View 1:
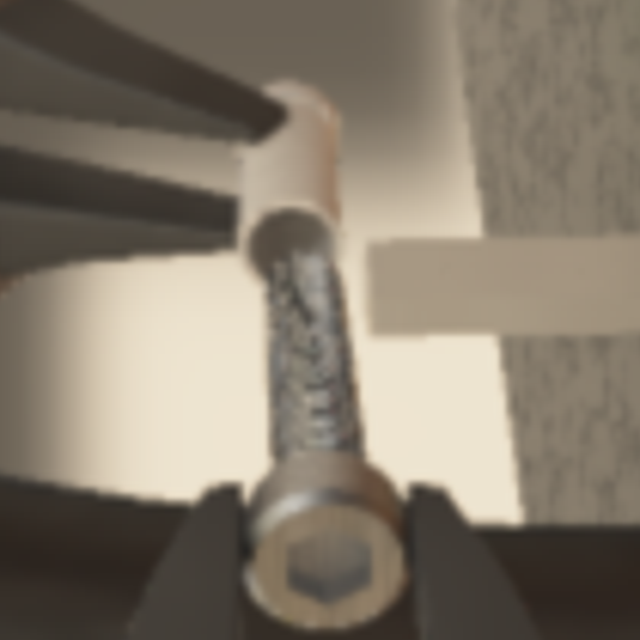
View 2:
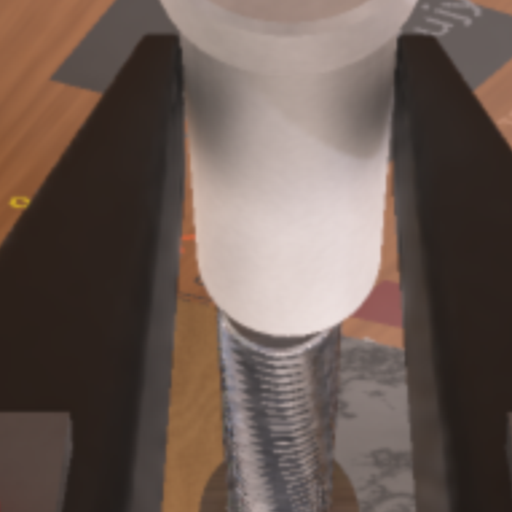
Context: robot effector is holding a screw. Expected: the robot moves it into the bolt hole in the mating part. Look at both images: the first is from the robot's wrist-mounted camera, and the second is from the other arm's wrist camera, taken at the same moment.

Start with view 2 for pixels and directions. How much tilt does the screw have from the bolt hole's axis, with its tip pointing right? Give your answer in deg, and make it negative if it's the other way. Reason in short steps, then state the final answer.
Tip at (279, 292)
50 mm back along its center line: (279, 490)
If it were straight, that would be at (280, 499)
The difference has a component of 1.8 px left
At about 8.95 px/mm, that's 1.8 / 8.95 = 0.2 mm
Its rear end leans asin(0.2 / 50) = 0° that way
=> 0
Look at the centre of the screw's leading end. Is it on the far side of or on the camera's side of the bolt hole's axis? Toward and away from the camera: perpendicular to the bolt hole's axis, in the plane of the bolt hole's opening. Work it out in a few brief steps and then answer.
View 2: tip at (279, 292), bolt hole at (288, 250)
View 1: tip at (303, 287), bolt hole at (291, 248)
Let g be the gap along the axis, d the offset away from view 2's camera, and s the offset to the right in view 2
s ≈ -0.9 mm
In view 2 it looks 3.8 mm out along the axis: 0.47 g - 0.89 d = 3.8
In view 1 it looks 1.7 mm across the axis (right is positive): 1.0 d + 0.04 s = 1.7
Solving: g = 11.4 mm, d = 1.7 mm
=> far side
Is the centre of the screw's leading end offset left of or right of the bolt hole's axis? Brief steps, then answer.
Tip at (279, 292), bolt hole at (288, 250)
Gap along the axis ≈ 11.4 mm
Pushed straight in, it lands at (278, 232)
Its miss has a component of 10.1 px left
Scale that way ≈ 11.48 px/mm
Offset = 10.1 / 11.48 = 0.9 mm
=> left
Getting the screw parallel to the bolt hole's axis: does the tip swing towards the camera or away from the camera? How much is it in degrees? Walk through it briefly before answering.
Tip at (279, 292)
50 mm back along its center line: (279, 490)
If it were straight, that would be at (280, 499)
The difference has a component of 9.0 px away from the camera
At about 8.86 px/mm, that's 9.0 / 8.86 = 1.0 mm
Its rear end leans asin(1.0 / 50) = 1° that way, so its tip points towards the camera
=> away, 1°
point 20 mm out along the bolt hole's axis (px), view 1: (293, 309)
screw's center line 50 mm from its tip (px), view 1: (320, 479)
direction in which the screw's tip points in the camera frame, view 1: [-0.02, -0.43, 0.90]
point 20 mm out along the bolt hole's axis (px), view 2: (288, 351)
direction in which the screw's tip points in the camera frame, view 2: [0.00, -0.62, -0.78]
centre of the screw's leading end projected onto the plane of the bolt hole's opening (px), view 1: (302, 253)
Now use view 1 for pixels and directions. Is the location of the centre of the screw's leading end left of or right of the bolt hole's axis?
right
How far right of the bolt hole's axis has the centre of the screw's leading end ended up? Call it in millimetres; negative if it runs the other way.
+1.7
